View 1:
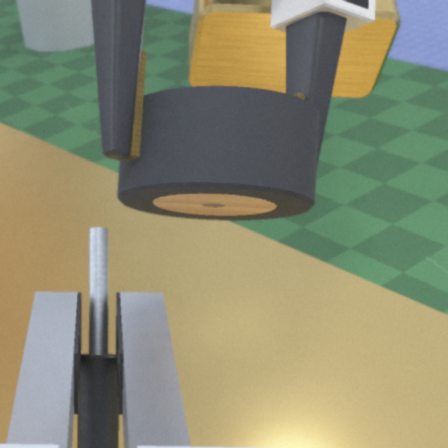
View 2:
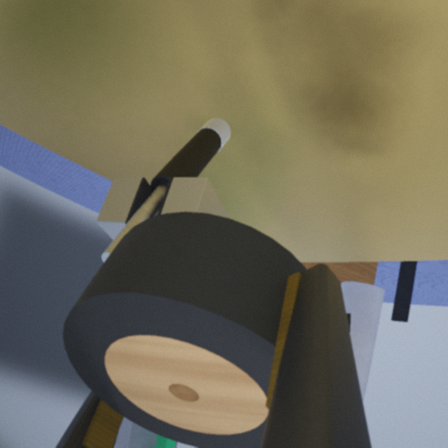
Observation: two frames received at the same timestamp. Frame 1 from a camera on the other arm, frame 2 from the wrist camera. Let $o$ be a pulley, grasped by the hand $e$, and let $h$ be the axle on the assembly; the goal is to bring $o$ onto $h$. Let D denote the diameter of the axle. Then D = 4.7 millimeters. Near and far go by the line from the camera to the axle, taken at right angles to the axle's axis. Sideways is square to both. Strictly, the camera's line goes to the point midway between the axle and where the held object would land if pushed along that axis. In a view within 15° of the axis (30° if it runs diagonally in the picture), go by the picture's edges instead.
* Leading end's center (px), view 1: (213, 205)
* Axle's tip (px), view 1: (99, 228)
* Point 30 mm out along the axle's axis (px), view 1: (99, 104)
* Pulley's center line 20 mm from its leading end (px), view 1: (218, 120)
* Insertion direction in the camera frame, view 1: [-0.01, 1.00, -0.02]
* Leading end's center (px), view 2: (213, 306)
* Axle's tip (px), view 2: (110, 260)
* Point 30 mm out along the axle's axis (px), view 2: (40, 365)
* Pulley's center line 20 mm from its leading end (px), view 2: (185, 388)
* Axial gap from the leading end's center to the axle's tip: 0.49 cm
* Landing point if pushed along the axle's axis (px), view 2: (220, 289)
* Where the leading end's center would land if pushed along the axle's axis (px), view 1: (213, 226)

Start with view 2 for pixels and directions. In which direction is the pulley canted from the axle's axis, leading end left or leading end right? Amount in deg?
Left, 1.4°

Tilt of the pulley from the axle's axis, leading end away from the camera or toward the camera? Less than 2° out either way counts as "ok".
Away
